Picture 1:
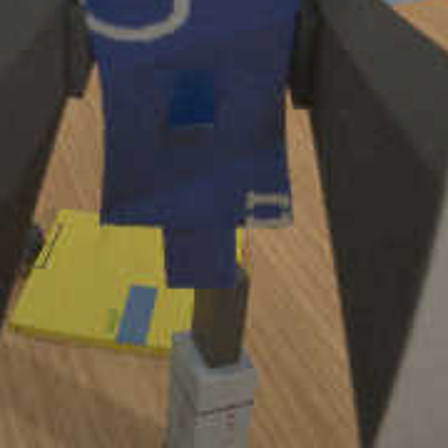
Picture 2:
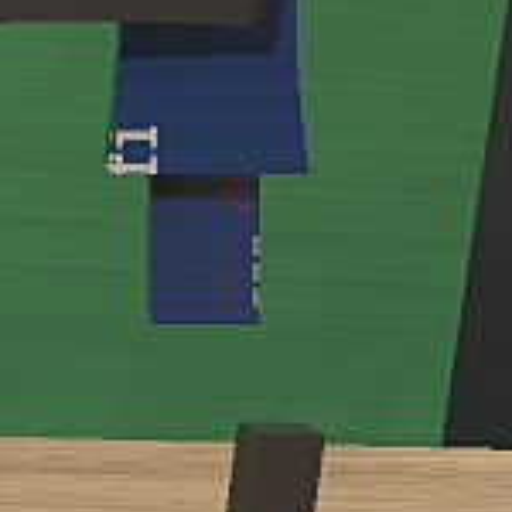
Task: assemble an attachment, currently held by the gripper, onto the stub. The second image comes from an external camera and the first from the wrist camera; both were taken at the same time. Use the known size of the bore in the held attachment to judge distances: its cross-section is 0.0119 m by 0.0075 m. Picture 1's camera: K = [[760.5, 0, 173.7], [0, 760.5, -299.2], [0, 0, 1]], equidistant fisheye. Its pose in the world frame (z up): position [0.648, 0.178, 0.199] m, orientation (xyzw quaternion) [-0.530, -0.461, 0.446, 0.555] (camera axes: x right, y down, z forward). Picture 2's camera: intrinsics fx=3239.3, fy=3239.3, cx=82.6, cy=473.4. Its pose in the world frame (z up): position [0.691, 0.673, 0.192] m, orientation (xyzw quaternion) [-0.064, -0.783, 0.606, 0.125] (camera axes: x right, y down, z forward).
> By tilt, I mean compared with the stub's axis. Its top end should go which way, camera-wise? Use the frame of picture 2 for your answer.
Toward the camera.
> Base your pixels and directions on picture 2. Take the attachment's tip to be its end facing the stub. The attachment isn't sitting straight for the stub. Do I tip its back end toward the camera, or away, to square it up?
Toward
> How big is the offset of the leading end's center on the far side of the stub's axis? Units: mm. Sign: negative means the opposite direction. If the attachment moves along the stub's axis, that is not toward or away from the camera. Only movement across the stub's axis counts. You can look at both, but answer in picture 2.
+3
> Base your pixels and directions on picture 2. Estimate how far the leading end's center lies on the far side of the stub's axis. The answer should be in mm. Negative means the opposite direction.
+3
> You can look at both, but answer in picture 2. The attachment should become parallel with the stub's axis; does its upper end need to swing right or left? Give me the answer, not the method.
Right
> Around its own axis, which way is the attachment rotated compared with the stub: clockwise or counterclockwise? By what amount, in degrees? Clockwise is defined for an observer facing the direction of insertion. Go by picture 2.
23° clockwise
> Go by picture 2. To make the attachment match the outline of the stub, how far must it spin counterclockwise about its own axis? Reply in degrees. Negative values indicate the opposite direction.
+23
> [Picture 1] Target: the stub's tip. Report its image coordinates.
(223, 267)
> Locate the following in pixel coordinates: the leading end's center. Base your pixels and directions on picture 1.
(202, 258)
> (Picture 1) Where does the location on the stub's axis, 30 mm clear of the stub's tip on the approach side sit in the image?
(233, 155)
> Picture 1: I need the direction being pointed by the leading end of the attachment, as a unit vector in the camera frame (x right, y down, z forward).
[0.03, 0.99, 0.10]
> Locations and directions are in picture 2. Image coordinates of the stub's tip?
(281, 427)
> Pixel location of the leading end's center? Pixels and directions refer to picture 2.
(202, 319)
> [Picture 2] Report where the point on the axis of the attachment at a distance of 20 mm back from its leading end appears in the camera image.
(203, 189)
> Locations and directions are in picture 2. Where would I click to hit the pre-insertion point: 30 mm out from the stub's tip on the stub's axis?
(308, 236)
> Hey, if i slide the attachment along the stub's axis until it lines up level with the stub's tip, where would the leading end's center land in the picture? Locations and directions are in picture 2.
(190, 411)
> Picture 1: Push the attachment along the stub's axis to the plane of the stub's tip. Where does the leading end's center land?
(198, 309)
